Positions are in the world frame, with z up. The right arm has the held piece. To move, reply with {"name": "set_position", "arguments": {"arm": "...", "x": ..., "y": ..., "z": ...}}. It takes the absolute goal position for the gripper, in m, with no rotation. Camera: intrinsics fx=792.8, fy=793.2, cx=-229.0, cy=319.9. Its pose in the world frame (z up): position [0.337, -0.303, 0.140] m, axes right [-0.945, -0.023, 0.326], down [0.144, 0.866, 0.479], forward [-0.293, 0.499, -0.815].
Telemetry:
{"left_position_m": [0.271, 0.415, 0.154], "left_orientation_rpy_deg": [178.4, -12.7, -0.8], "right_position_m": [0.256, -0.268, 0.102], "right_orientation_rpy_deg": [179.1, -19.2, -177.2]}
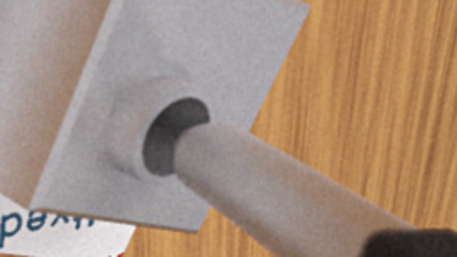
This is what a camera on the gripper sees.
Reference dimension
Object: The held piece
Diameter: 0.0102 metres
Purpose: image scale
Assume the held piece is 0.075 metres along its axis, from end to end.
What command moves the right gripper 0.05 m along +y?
{"name": "set_position", "arguments": {"arm": "right", "x": 0.256, "y": -0.218, "z": 0.102}}
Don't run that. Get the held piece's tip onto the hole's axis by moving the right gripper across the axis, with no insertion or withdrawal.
{"name": "set_position", "arguments": {"arm": "right", "x": 0.253, "y": -0.267, "z": 0.102}}
